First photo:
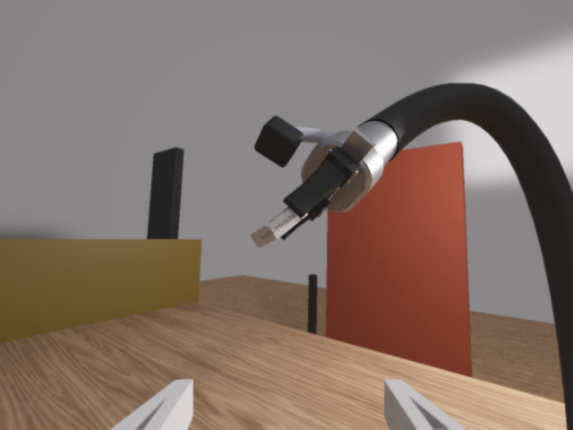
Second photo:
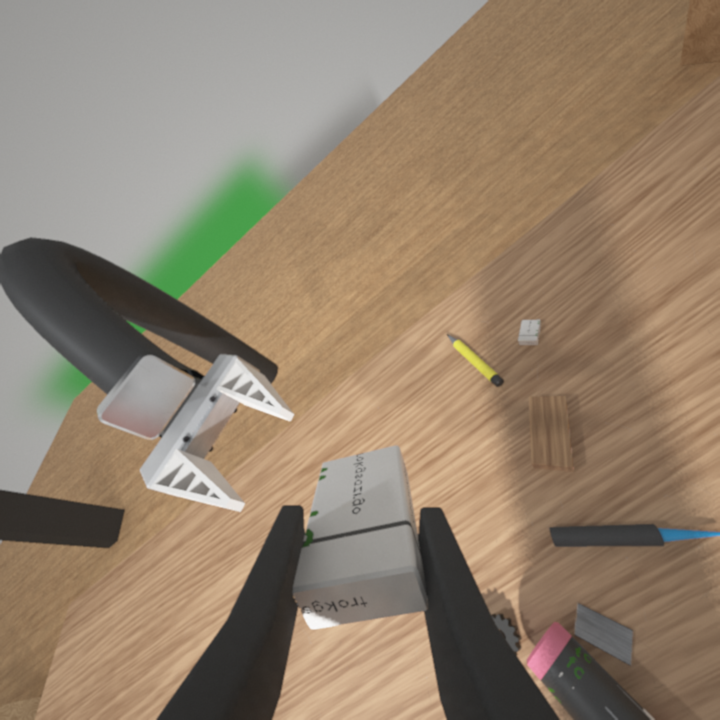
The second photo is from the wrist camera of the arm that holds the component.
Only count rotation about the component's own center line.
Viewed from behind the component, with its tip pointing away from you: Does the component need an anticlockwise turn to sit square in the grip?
no
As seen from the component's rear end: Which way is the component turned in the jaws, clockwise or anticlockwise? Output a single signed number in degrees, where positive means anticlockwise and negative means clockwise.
17.5
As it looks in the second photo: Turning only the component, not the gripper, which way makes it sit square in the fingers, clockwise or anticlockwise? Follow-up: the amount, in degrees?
17.5 deg clockwise
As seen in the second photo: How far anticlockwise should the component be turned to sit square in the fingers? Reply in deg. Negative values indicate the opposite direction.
-17.5
